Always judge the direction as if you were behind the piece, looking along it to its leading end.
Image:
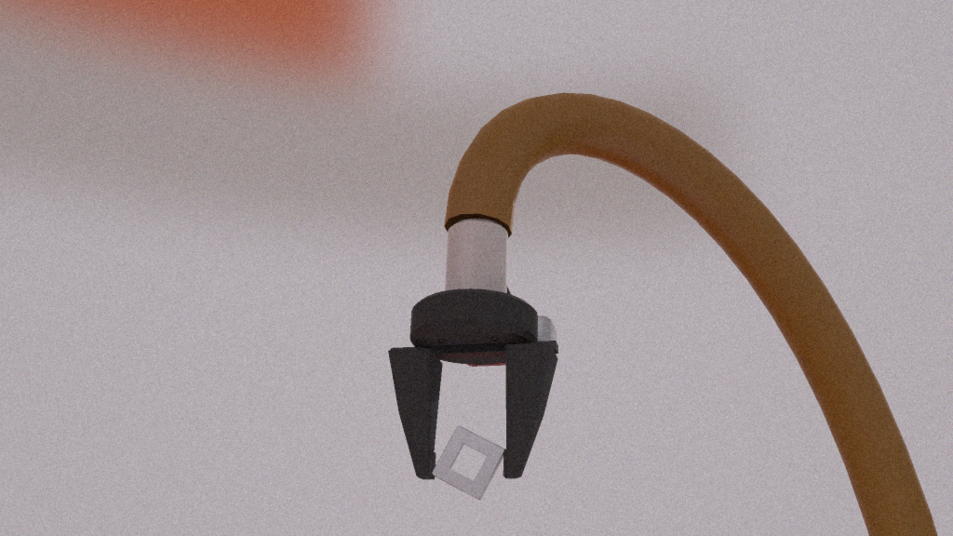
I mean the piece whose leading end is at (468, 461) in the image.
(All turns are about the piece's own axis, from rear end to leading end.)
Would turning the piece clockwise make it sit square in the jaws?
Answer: Yes
